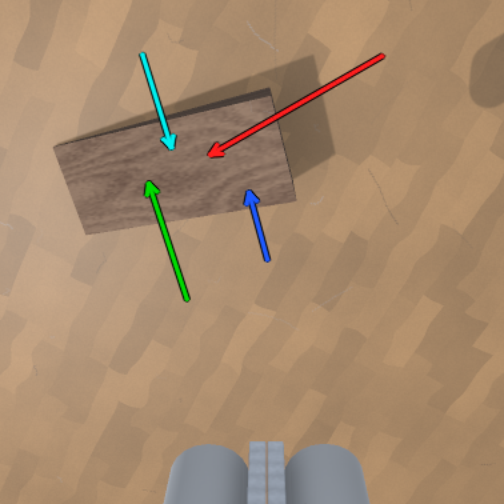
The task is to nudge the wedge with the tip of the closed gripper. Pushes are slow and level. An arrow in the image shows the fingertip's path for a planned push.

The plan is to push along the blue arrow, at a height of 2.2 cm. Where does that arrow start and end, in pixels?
From (267, 259) to (248, 192)

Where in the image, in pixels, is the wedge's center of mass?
(201, 160)

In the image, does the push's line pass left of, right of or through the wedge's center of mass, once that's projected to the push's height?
Right of it

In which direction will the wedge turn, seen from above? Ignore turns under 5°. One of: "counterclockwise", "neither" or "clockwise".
counterclockwise
